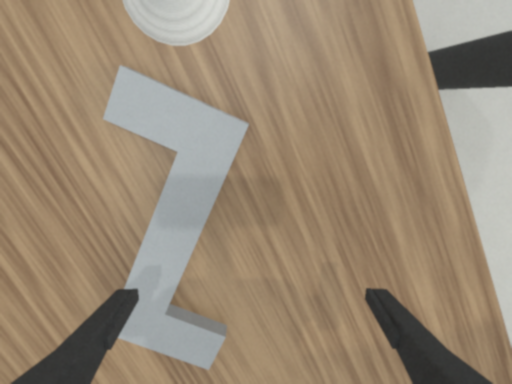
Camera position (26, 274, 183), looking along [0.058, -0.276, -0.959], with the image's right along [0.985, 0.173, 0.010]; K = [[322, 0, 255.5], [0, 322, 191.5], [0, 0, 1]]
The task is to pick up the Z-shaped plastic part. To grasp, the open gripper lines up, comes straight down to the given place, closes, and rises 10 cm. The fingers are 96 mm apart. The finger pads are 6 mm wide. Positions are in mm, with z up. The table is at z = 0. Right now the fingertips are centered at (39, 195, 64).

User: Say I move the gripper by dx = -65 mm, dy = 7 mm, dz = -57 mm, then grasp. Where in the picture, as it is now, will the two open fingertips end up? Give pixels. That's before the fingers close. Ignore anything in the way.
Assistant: (60, 208) and (226, 208)

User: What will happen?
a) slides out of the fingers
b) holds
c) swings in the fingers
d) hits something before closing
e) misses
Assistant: b
